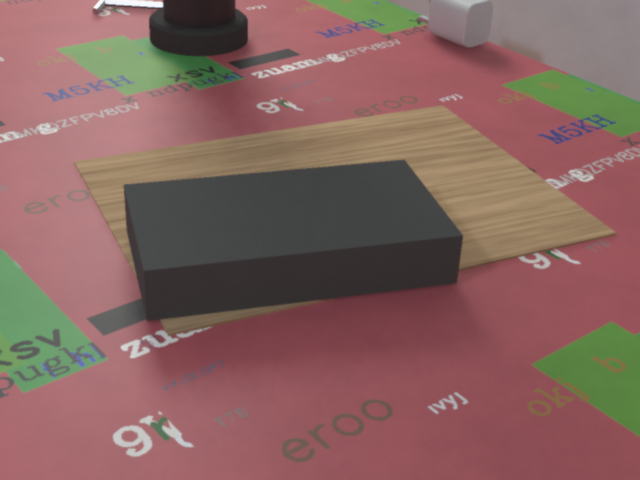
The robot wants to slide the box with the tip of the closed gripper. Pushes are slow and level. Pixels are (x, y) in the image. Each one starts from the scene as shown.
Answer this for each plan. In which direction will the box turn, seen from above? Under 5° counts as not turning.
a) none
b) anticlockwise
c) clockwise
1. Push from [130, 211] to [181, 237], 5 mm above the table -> b
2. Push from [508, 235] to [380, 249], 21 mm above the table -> c
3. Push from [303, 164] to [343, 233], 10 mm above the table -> c
